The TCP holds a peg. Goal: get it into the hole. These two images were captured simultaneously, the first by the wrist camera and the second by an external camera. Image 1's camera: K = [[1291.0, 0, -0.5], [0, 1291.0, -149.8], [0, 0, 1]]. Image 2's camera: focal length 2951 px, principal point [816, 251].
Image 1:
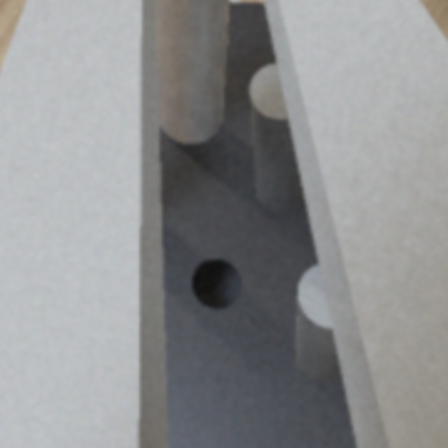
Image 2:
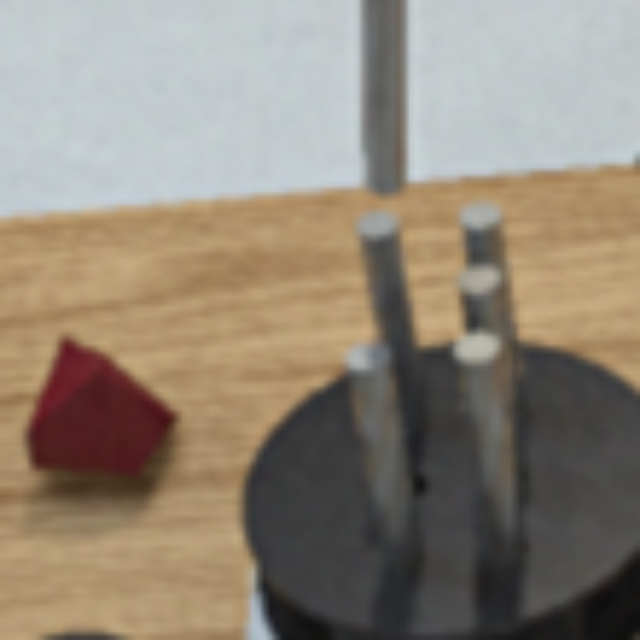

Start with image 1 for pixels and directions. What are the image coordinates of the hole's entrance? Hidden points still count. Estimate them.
[216, 283]
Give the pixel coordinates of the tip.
[189, 113]
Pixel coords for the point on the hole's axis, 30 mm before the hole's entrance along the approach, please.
[208, 246]
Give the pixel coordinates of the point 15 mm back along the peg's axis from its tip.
[190, 64]
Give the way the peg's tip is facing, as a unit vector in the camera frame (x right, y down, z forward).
[0.11, 0.59, 0.80]
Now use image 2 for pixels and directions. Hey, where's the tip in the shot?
[384, 182]
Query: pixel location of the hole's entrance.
[407, 487]
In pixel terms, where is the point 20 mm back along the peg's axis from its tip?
[384, 101]
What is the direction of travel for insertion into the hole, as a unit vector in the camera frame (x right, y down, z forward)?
[0.05, 0.79, 0.61]
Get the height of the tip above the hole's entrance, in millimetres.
79.6 mm
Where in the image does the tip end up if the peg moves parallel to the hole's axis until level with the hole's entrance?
[433, 472]
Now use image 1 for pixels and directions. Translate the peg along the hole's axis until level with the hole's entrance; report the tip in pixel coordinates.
[214, 246]
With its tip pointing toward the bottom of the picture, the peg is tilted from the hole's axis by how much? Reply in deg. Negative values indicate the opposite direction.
+6
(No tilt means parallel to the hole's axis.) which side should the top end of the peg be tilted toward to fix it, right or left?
left
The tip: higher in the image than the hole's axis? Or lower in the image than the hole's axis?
Higher
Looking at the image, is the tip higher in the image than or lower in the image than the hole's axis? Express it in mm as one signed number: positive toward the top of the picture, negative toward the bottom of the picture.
+7.0
